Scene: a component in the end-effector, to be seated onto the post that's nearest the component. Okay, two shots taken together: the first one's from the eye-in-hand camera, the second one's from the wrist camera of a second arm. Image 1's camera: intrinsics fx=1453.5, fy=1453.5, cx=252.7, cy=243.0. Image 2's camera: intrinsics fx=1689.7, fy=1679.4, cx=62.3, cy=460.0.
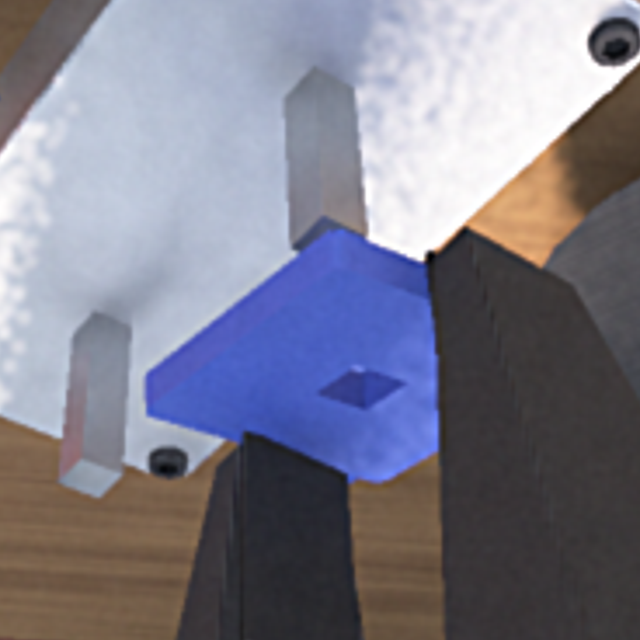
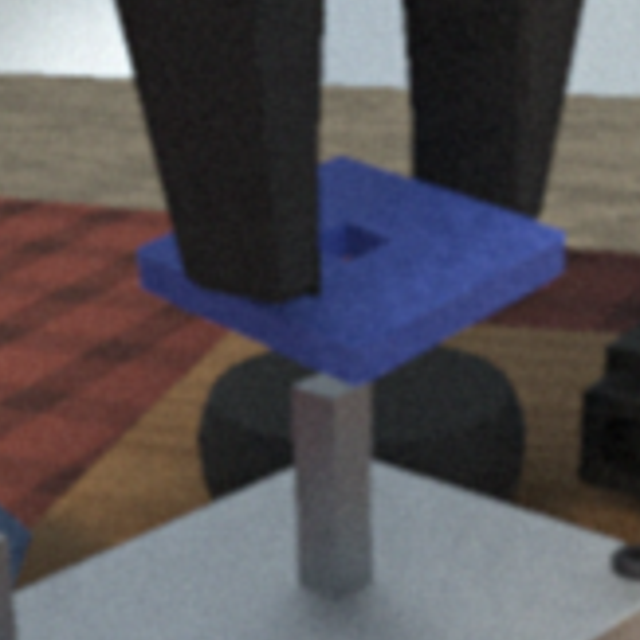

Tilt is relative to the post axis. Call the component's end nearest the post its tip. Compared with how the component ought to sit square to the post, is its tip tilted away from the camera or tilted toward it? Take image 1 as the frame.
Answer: Toward it
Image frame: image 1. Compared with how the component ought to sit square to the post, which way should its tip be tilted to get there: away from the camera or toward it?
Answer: Away from the camera
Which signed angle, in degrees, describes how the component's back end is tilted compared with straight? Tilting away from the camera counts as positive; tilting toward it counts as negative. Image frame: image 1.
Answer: +10°
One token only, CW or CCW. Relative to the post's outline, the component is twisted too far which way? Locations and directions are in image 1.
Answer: CW
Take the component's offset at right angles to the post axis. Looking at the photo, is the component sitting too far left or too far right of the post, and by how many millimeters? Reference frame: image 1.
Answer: Too far right, 2 mm
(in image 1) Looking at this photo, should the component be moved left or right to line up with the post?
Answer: It should be moved left.
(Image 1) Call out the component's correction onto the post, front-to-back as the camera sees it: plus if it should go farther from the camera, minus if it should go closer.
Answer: -3 mm
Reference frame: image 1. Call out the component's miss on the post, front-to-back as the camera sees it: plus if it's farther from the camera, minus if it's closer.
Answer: +3 mm
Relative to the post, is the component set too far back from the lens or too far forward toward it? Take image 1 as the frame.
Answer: Too far back from the lens, 3 mm.
